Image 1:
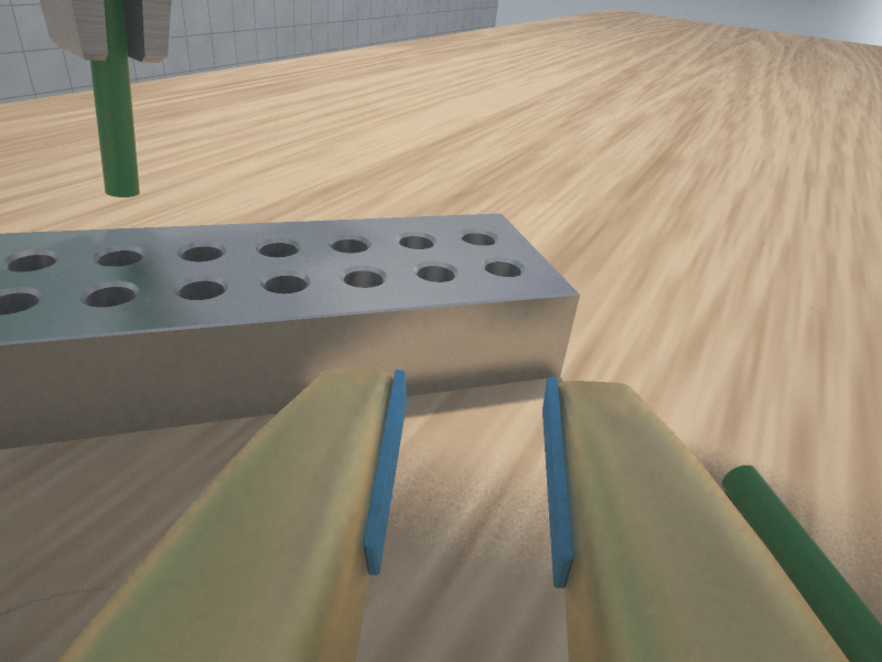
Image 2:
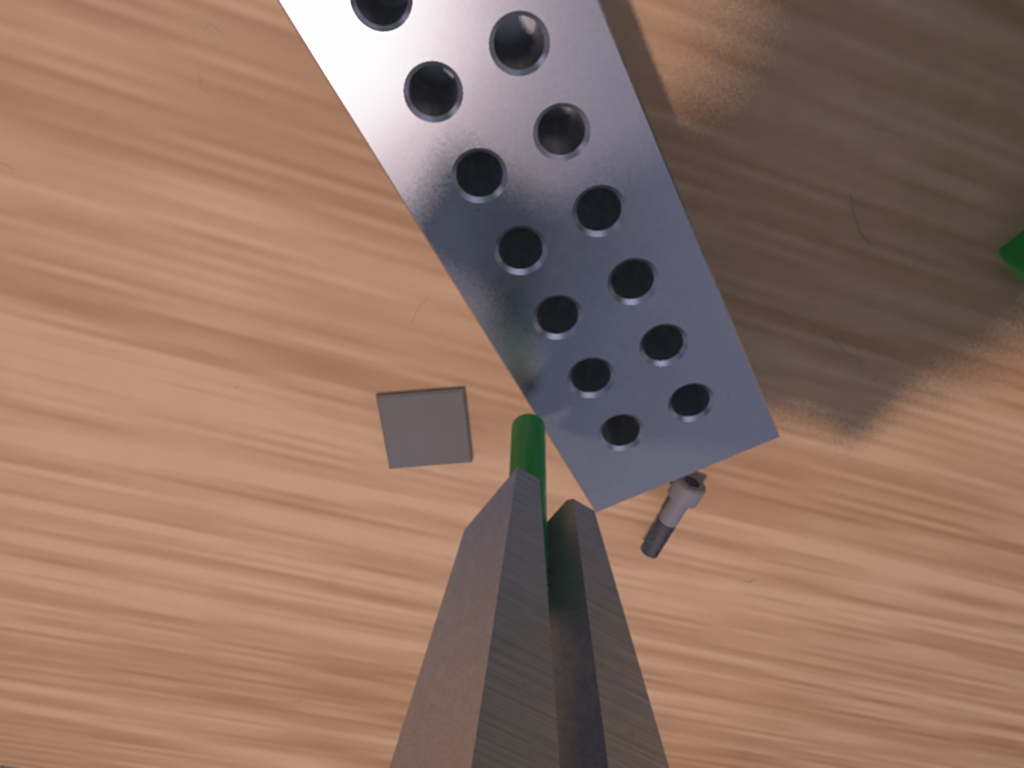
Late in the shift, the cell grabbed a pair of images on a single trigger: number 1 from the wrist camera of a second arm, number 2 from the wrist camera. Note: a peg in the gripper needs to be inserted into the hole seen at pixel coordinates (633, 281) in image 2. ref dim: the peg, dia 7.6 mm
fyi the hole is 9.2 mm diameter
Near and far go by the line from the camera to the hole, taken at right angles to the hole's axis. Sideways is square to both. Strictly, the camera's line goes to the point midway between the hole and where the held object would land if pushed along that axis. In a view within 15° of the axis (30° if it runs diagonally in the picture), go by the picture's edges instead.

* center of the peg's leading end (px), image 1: (122, 192)
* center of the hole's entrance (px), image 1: (201, 287)
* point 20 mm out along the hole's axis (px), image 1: (188, 199)
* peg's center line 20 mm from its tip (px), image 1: (114, 106)
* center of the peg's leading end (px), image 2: (528, 428)
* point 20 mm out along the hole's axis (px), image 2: (651, 327)
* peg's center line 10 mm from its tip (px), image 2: (528, 453)
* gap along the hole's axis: 9 mm
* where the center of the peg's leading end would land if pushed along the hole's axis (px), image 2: (525, 405)
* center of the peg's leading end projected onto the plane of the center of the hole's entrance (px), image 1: (129, 226)

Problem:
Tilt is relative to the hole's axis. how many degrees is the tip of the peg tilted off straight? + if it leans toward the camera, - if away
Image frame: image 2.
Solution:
-4°

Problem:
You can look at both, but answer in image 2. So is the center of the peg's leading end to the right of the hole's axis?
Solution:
no

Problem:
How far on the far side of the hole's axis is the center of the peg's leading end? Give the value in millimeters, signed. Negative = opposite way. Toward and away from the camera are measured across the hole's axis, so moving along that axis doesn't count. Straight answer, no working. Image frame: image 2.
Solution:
25

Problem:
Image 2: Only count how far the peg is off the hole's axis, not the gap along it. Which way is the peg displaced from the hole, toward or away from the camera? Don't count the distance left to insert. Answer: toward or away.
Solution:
away

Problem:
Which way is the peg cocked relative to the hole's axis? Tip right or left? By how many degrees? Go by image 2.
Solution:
4° right

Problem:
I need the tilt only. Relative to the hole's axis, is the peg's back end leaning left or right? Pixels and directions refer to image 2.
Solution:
left
